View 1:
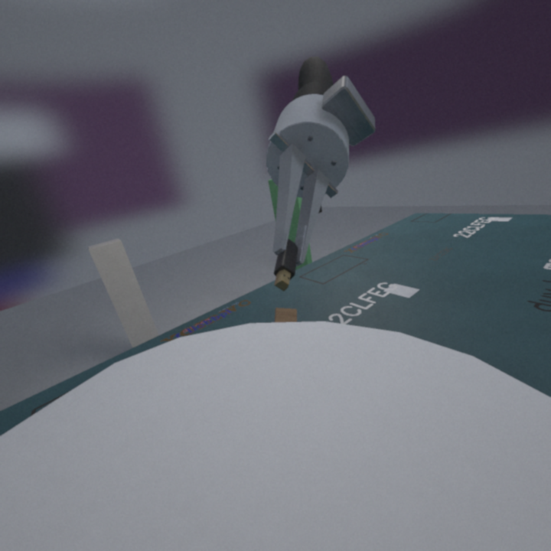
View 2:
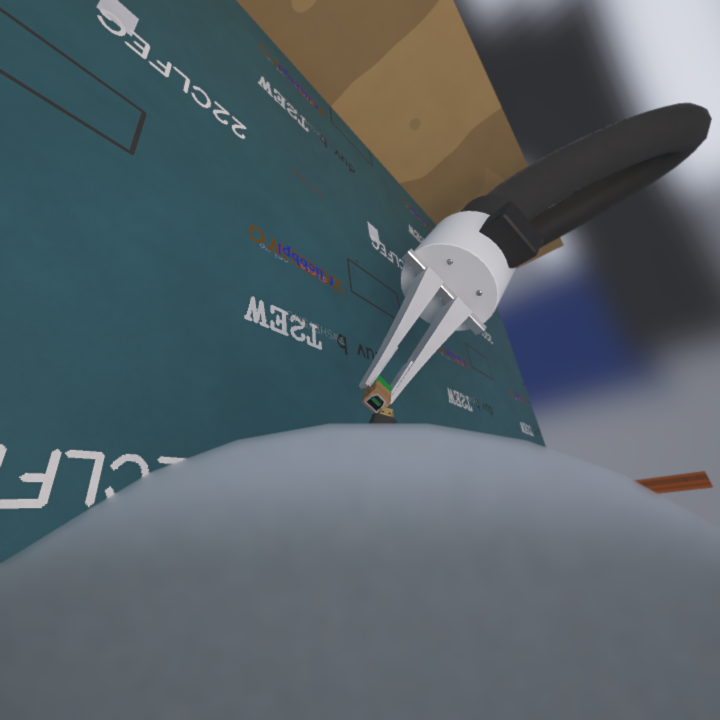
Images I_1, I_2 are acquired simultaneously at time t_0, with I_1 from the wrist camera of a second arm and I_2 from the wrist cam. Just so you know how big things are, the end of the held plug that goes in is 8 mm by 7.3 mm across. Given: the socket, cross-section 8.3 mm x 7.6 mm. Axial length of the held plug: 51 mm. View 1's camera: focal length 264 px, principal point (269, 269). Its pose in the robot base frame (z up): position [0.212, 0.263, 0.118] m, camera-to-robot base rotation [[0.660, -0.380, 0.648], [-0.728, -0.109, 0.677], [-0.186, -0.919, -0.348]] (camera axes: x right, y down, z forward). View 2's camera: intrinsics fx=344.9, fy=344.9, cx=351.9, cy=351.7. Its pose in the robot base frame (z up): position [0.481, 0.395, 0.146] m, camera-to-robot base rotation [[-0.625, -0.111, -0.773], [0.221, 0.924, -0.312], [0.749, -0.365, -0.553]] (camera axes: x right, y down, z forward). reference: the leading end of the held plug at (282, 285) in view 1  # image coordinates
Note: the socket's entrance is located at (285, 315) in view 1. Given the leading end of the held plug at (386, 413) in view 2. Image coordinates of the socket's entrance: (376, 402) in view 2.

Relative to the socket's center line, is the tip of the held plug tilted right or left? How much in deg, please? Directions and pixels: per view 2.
5° right
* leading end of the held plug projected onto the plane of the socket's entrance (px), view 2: (387, 398)
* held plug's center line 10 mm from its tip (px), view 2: (383, 422)
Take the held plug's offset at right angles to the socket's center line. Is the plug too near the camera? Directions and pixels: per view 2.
Yes
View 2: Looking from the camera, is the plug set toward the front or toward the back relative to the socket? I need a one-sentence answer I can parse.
It is set toward the front.
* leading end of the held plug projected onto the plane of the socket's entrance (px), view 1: (281, 307)
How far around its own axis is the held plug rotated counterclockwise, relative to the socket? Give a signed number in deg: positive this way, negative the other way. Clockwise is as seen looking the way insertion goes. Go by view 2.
34
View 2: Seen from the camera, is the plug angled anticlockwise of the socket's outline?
Yes
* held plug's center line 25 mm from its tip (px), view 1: (286, 263)
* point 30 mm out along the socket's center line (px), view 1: (286, 282)
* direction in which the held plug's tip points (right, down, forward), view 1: [-0.15, 0.60, -0.79]
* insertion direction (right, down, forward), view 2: [0.14, -0.30, 0.94]
